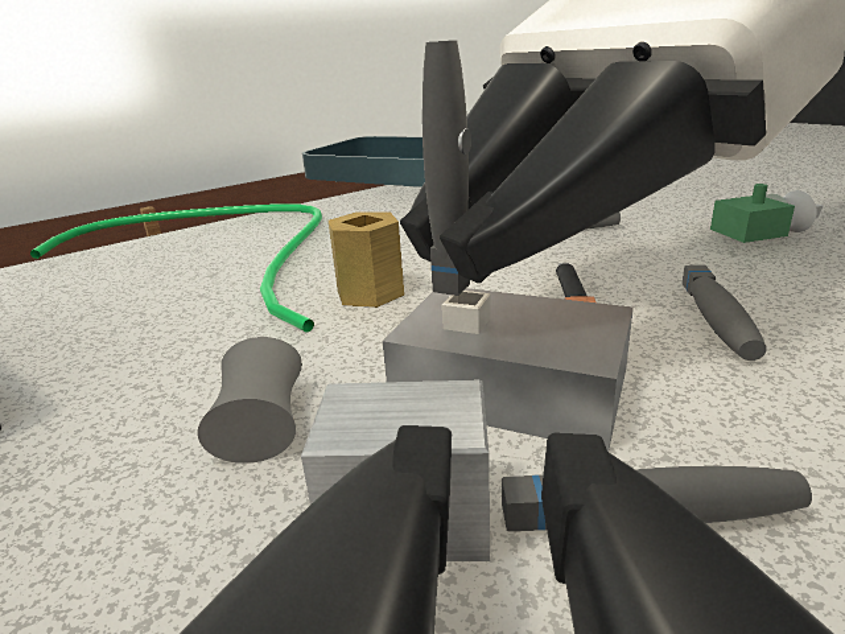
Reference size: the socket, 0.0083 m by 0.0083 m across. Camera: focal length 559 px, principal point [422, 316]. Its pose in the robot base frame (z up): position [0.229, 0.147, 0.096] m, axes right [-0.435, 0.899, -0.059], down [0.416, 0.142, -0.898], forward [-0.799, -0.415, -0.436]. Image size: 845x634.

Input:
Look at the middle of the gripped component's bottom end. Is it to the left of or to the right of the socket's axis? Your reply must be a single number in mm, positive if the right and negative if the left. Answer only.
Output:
-4
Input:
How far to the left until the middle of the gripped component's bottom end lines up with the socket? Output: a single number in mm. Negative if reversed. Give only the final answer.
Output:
-4
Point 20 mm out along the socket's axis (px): [464, 231]
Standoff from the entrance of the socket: 3 mm
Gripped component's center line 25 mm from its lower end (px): [447, 202]
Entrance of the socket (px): [466, 298]
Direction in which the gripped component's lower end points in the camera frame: [0.06, 0.90, 0.44]
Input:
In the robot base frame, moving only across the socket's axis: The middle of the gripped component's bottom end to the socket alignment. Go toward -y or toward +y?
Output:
+y
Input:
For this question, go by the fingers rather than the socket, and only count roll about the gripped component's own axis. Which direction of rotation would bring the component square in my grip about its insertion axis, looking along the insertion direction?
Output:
Clockwise
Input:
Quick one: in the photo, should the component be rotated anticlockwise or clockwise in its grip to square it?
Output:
It should be rotated clockwise in its grip.
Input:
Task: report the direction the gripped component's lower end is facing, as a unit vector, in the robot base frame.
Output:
[0.00, 0.00, -1.00]
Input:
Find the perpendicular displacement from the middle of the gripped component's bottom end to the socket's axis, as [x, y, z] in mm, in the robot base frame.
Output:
[-2.5, 3.5, 0.0]
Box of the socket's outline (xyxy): [447, 291, 484, 305]
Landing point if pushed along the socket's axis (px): [451, 299]
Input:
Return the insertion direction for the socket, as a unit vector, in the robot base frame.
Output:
[0.00, 0.00, -1.00]
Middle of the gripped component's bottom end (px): [451, 289]
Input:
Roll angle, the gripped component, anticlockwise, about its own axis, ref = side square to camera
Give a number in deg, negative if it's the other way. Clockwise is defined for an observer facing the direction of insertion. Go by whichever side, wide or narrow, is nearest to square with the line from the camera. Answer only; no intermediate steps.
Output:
-25
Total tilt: 0°
